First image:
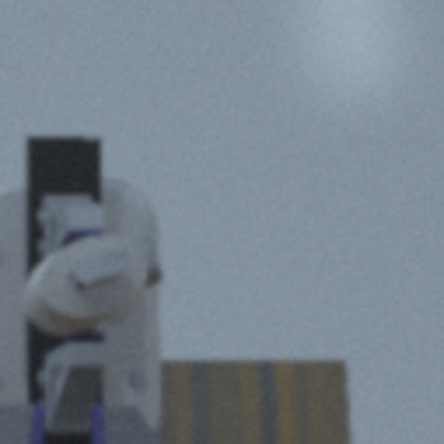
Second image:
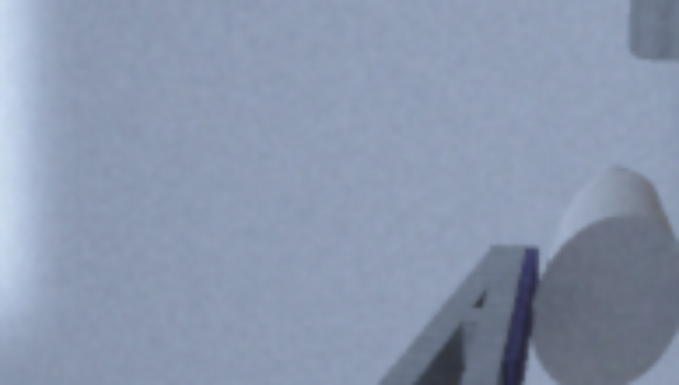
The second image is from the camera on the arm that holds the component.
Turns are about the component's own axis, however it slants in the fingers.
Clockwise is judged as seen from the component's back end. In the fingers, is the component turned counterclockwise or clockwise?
Clockwise

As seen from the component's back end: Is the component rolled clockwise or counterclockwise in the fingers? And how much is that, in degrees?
Clockwise, 19°

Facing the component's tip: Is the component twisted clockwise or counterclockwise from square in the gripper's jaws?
Counterclockwise

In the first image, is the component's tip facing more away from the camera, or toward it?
Toward

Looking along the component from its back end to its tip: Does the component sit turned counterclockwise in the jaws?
No
